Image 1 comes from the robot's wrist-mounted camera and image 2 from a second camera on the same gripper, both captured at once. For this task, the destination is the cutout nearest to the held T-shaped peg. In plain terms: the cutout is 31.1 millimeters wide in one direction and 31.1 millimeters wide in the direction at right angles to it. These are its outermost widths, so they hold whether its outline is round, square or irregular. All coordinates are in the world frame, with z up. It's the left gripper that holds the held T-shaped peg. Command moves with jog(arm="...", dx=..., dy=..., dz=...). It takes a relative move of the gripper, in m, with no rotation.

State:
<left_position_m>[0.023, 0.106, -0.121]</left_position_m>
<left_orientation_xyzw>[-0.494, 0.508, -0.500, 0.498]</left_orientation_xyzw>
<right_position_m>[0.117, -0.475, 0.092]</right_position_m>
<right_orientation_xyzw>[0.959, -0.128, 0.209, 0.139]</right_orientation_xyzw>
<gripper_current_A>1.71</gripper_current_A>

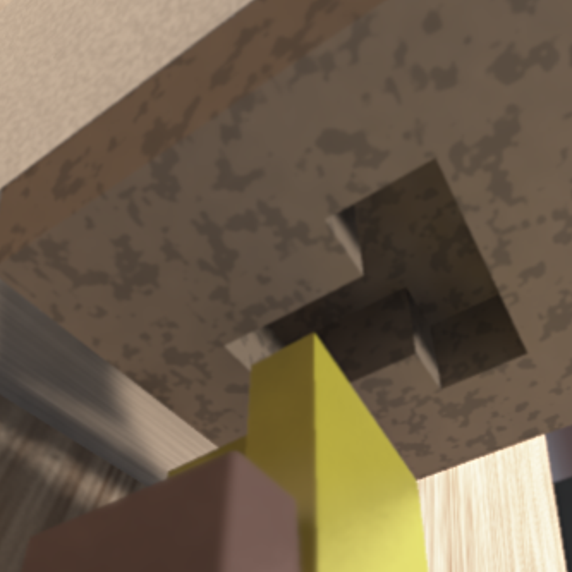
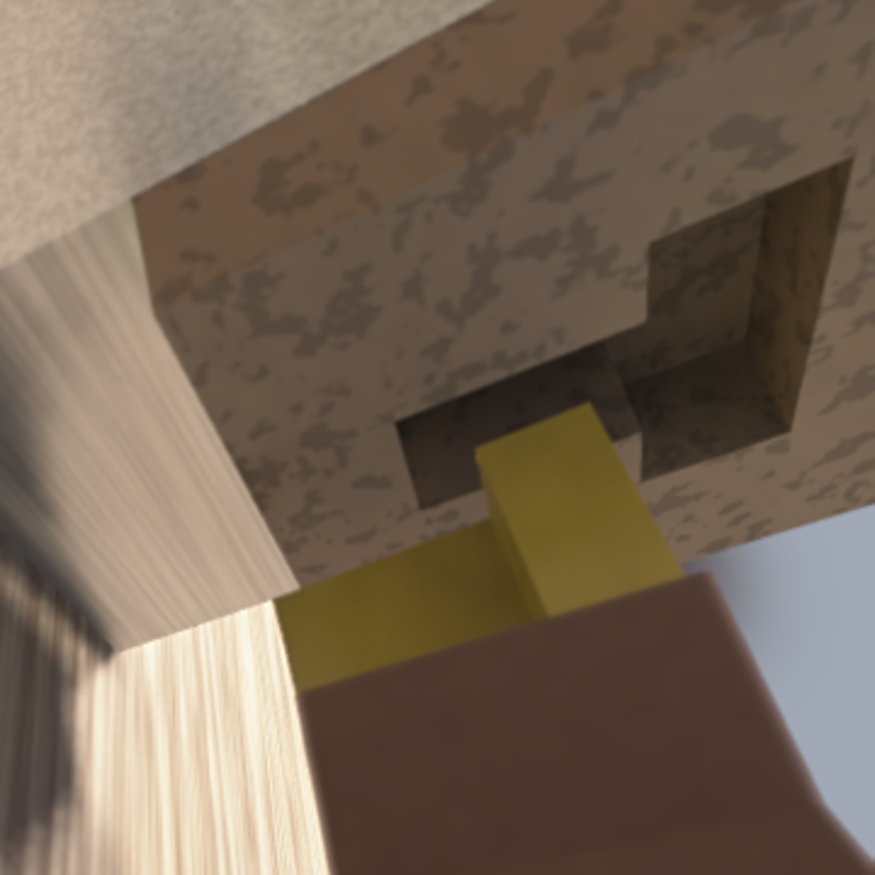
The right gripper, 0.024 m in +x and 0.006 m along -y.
jog(arm="right", dx=0.024, dy=-0.006, dz=0.000)
